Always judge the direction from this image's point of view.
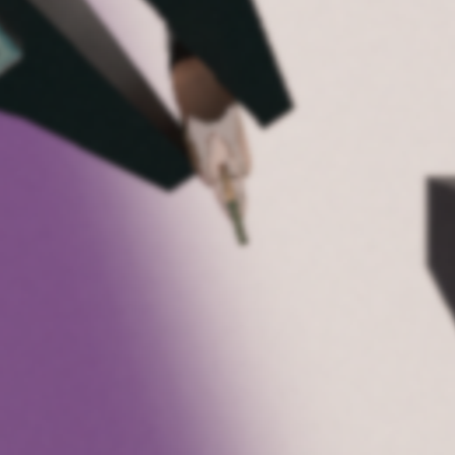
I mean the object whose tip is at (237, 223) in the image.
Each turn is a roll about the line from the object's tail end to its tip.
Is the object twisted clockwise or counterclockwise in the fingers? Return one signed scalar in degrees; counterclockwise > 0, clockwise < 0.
-21
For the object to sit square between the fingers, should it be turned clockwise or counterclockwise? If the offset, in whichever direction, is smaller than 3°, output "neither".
counterclockwise
